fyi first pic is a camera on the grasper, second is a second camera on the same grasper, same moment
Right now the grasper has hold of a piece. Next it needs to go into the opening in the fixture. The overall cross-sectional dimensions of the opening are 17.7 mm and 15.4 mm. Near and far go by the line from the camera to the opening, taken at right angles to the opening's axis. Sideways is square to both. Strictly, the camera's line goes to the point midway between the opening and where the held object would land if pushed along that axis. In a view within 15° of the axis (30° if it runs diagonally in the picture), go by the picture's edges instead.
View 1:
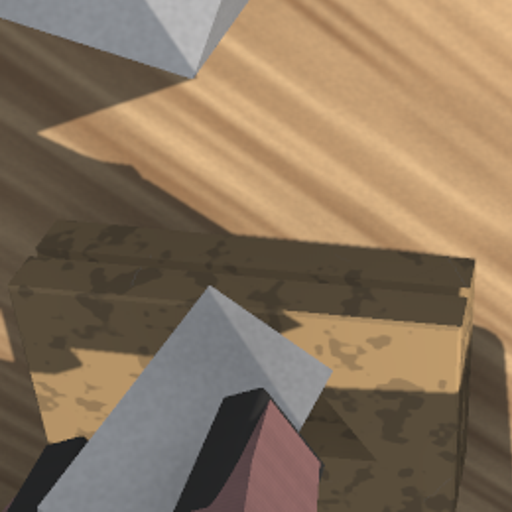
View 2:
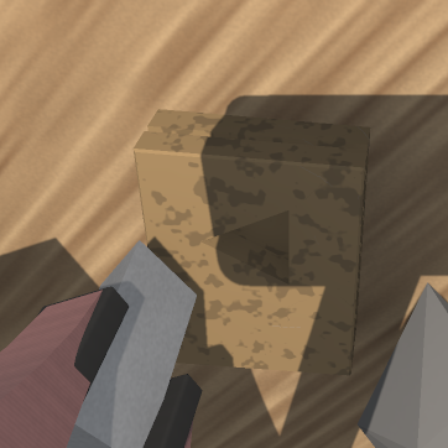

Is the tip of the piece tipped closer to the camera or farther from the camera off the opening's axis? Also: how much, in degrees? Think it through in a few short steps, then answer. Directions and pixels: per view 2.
Tip at (146, 274)
20 mm back along its center line: (100, 389)
If it were straight, that would be at (96, 377)
The difference has a component of 12.9 px farther from the camera
At about 4.14 px/mm, that's 12.9 / 4.14 = 3.1 mm
Its tail end leans asin(3.1 / 20) = 9° that way, so its tip points closer to the camera
Final answer: Closer, 9°
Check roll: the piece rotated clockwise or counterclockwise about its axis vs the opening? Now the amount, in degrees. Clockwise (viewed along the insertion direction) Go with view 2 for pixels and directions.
Counterclockwise, 27°
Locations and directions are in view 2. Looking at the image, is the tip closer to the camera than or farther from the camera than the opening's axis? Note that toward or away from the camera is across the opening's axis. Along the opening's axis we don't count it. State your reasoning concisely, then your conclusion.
View 2: tip at (146, 274), opening at (259, 246)
View 1: tip at (252, 349), opening at (307, 429)
Let g be the gap along the axis, d the offset away from view 2's camera, and s the offset to the right in view 2
s ≈ -16.3 mm
In view 2 it looks 9.0 mm out along the axis: 0.72 g + 0.69 d + 0.06 s = 9.0
In view 1 it looks -8.7 mm across the axis (right is positive): -1.0 d - 0.07 s = -8.7
Solving: g = 4.4 mm, d = 9.8 mm
Final answer: Farther
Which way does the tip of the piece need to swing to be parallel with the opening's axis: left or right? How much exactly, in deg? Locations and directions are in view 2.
Right, 3°
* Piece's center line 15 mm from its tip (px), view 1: (179, 458)
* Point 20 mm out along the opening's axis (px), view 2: (230, 342)
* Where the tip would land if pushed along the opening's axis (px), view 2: (155, 254)
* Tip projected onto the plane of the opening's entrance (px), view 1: (265, 319)
